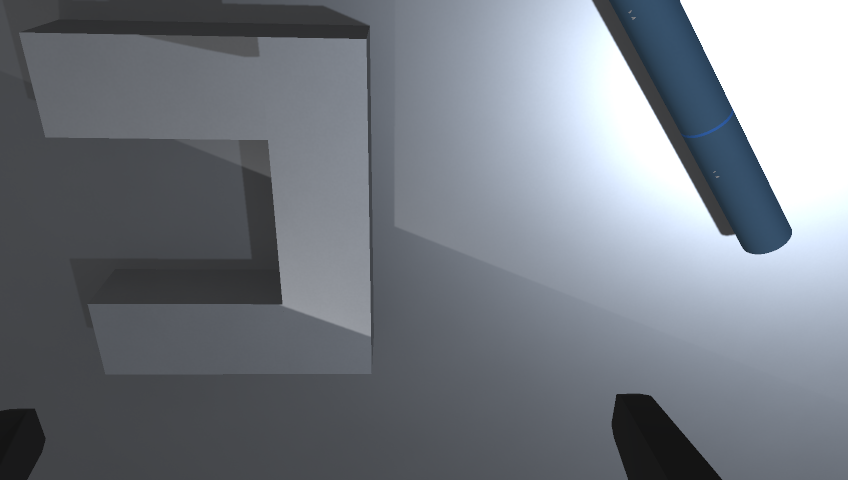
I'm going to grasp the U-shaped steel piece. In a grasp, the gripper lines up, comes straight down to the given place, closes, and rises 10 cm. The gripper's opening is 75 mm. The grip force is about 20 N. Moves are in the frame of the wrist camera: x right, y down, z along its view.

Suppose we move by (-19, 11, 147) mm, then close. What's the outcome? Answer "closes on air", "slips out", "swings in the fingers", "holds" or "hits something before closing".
hits something before closing

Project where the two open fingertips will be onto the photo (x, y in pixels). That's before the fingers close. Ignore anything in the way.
(230, 336) and (440, 332)

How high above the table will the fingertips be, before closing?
6 mm

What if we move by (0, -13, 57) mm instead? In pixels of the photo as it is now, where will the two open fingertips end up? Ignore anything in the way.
(196, 289) and (537, 282)
